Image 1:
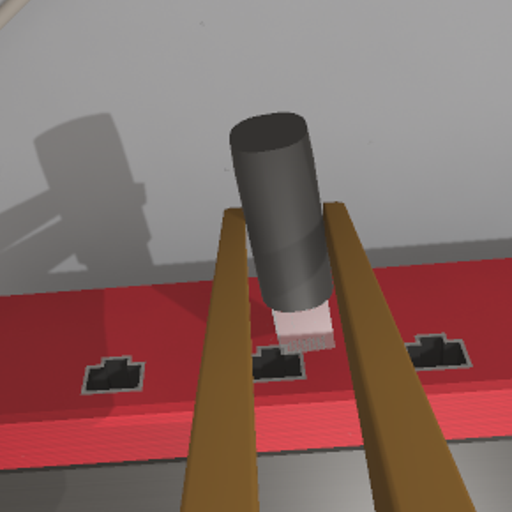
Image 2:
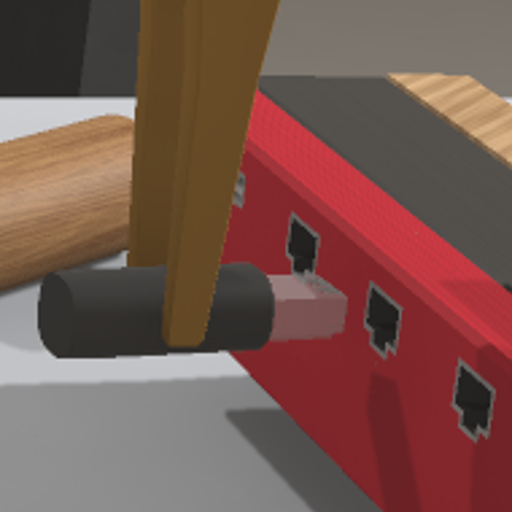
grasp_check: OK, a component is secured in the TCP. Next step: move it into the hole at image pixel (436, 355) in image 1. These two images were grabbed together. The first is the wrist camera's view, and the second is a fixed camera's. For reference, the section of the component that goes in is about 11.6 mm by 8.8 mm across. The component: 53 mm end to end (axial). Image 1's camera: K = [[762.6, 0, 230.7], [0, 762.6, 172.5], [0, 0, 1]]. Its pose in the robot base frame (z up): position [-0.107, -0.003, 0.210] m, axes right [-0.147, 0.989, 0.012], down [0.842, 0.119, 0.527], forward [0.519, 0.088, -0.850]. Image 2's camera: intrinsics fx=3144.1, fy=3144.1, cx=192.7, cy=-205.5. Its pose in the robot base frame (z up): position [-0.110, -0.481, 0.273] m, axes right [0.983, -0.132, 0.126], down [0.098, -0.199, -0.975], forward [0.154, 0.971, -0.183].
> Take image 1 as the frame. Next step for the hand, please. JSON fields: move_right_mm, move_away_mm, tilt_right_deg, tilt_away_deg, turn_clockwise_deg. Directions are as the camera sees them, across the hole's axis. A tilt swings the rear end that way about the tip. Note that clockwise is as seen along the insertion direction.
{"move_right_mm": 27.8, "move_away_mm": 4.8, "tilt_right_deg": 6, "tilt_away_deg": 2, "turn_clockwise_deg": 0}
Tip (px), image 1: x=306, y=341
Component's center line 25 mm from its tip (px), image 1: x=290, y=252
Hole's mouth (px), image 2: x=302, y=245
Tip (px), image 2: x=330, y=302
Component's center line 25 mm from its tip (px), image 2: x=203, y=308
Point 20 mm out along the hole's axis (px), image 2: x=201, y=246
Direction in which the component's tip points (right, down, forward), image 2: [0.88, 0.04, 0.47]
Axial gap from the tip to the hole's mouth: 6.7 mm
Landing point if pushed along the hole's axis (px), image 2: x=364, y=302
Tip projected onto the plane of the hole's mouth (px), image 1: x=308, y=363
